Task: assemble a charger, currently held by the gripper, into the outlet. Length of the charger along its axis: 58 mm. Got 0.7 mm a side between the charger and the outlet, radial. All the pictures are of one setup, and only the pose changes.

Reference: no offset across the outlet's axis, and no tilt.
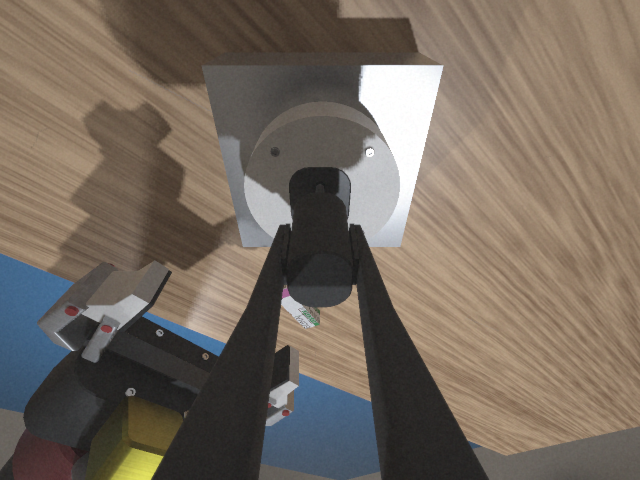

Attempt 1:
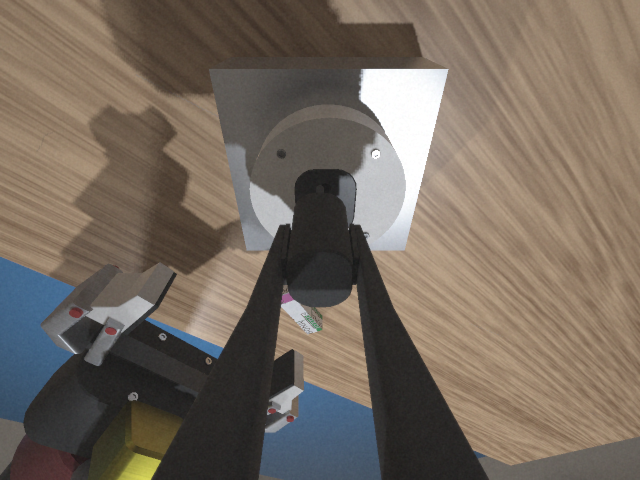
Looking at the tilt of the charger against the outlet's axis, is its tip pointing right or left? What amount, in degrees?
0 degrees
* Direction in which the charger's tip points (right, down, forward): [0.00, -0.62, 0.78]

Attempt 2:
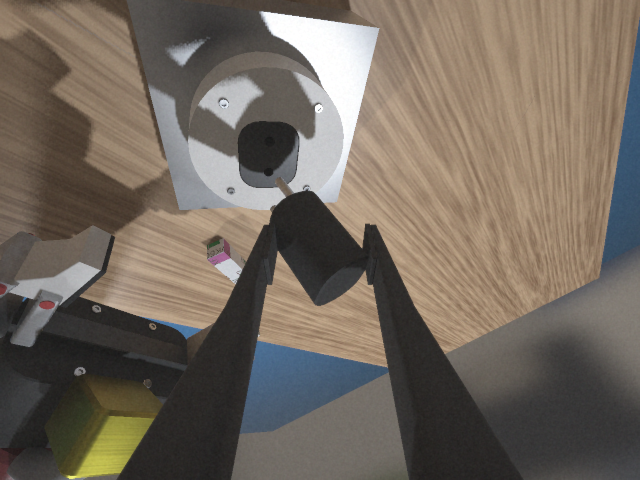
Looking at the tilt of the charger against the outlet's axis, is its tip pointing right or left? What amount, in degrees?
Left, 18 degrees
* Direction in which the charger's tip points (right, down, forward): [-0.56, -0.72, 0.41]

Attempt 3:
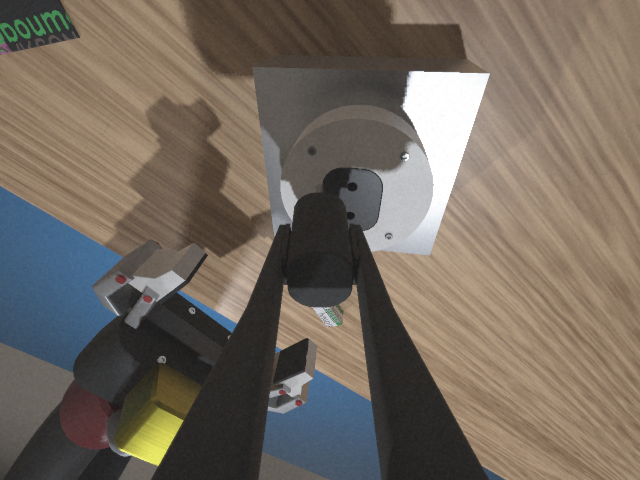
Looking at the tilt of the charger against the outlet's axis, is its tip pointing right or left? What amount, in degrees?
Left, 9 degrees
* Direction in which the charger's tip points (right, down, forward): [0.00, -0.64, 0.77]

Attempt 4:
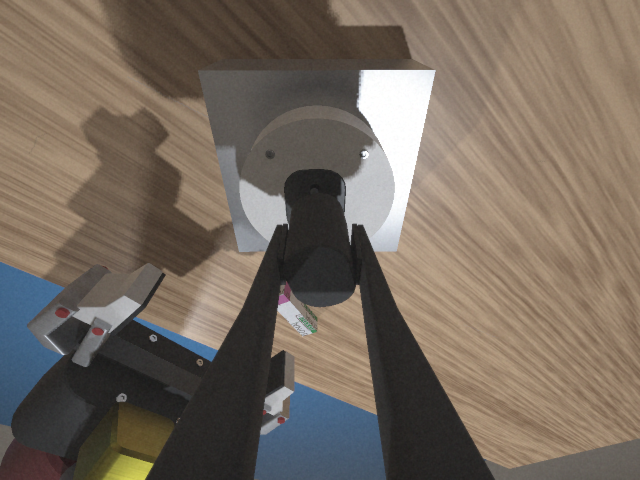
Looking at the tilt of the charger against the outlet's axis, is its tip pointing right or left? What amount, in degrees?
0 degrees
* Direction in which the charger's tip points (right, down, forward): [-0.01, -0.59, 0.81]
